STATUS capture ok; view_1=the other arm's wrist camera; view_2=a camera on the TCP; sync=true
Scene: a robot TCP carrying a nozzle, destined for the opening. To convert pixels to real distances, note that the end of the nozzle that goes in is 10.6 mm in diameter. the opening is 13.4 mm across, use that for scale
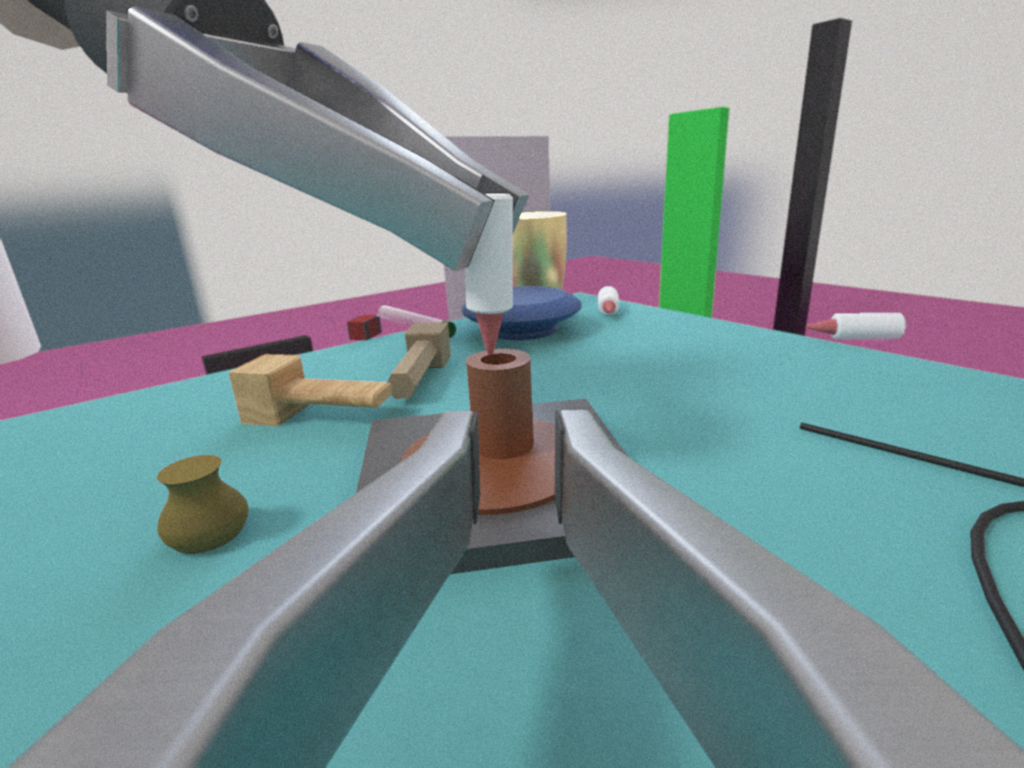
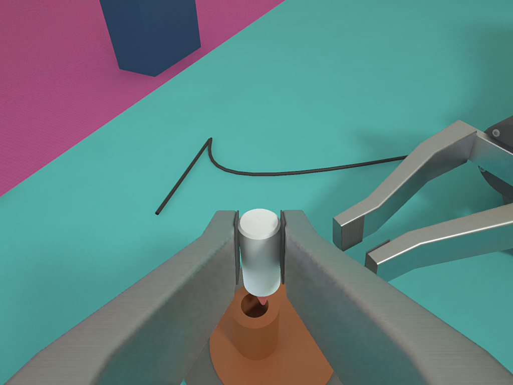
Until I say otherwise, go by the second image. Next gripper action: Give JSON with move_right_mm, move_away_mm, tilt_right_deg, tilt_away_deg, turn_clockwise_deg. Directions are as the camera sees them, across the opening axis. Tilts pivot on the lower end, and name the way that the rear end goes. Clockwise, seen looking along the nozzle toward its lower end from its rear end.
{"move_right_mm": -4.1, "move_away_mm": 1.0, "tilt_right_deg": 1, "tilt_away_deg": -3, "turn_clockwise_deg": 0}
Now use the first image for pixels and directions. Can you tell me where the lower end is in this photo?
[490, 353]
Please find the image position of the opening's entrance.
[498, 358]
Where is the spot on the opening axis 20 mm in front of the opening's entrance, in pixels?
[495, 305]
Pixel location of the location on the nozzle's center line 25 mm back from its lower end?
[489, 284]
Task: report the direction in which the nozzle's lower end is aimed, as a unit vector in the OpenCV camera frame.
[0.00, 0.93, 0.36]
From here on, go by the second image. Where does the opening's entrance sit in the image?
[254, 304]
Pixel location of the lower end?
[263, 302]
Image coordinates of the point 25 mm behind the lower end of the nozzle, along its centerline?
[261, 270]
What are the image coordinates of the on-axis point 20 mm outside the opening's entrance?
[253, 281]
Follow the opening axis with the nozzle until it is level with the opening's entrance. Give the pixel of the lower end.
[263, 306]
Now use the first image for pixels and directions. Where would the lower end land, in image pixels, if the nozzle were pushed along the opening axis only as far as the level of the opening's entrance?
[490, 362]
